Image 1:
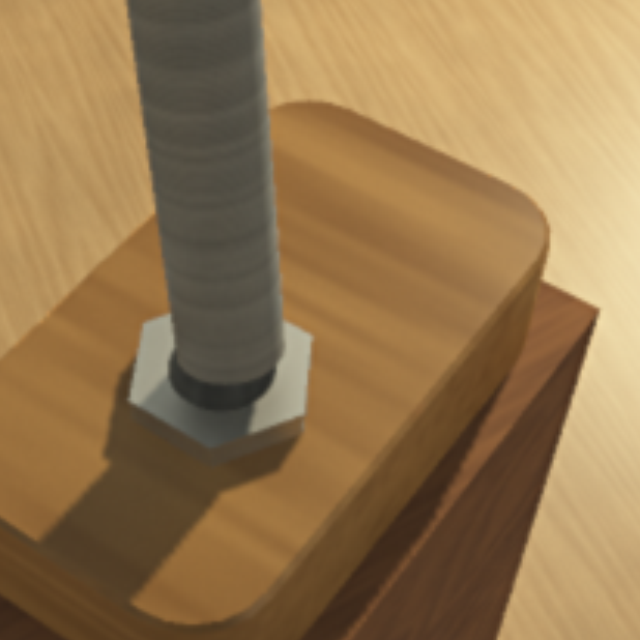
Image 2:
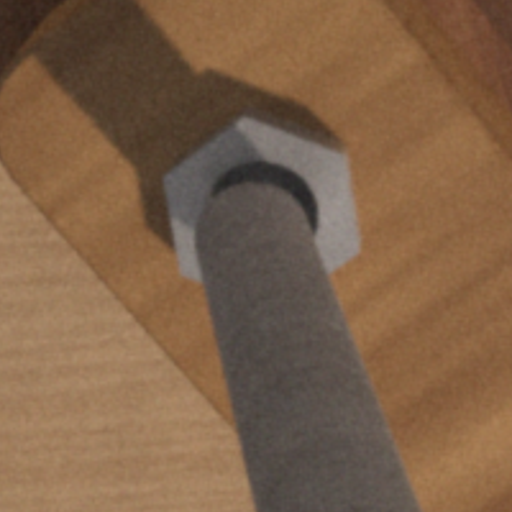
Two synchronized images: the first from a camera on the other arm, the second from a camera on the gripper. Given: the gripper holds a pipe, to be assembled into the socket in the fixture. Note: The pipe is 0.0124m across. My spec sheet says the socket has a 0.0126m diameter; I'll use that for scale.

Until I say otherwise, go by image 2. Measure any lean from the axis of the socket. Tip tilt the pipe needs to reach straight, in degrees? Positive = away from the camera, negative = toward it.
-4°

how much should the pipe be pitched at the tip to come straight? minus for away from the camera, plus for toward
+4°

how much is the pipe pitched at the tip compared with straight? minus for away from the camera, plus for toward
-4°

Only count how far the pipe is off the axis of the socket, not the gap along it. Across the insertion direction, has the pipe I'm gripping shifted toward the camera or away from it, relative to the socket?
It has shifted away from the camera.

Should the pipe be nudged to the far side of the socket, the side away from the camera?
No

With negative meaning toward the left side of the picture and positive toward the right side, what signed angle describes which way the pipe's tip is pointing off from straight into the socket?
-11°
